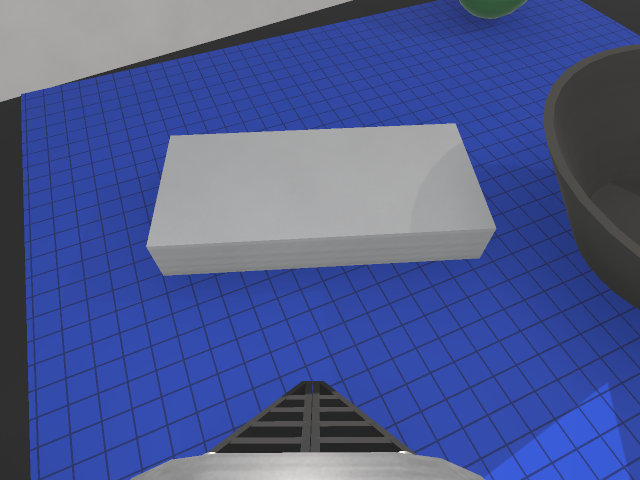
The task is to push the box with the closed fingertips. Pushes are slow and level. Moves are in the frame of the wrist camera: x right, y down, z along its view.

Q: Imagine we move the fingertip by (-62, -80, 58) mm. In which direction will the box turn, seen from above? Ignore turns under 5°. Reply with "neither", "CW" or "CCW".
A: CW

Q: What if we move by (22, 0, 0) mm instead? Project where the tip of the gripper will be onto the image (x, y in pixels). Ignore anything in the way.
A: (382, 386)
